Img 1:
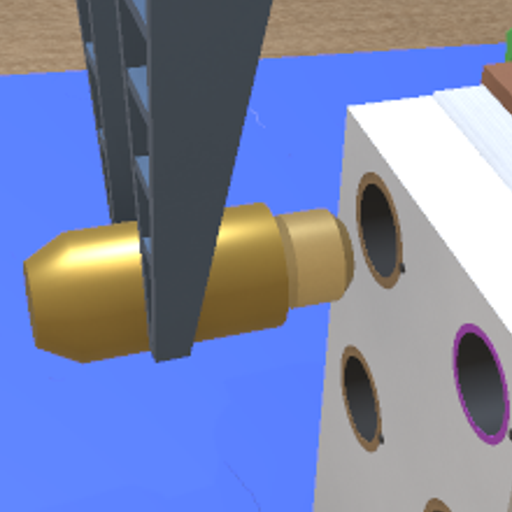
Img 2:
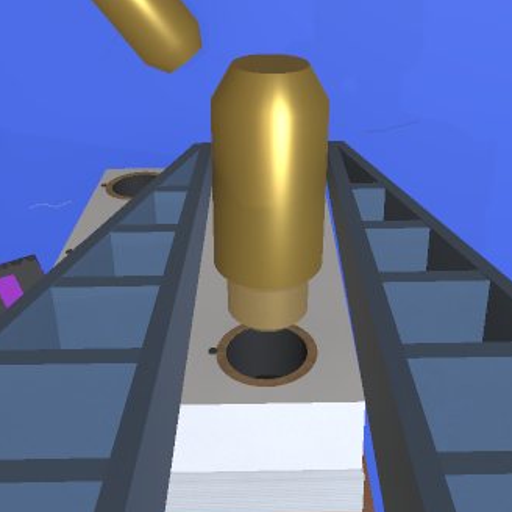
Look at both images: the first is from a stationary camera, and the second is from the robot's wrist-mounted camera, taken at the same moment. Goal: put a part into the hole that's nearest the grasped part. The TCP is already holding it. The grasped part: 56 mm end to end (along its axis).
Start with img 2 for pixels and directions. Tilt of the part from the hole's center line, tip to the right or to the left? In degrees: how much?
left, 1 degree
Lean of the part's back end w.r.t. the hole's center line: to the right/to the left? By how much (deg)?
right, 1 degree
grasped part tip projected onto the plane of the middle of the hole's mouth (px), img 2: [267, 339]
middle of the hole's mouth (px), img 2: [266, 351]
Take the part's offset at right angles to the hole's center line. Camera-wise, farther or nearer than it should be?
Farther
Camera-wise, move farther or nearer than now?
Nearer
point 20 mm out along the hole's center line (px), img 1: [275, 248]
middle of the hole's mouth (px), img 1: [378, 230]
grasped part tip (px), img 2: [267, 314]
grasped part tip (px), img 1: [343, 251]
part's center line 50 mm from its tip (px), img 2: [270, 93]
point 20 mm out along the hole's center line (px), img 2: [265, 271]
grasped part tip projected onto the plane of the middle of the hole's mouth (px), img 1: [376, 246]
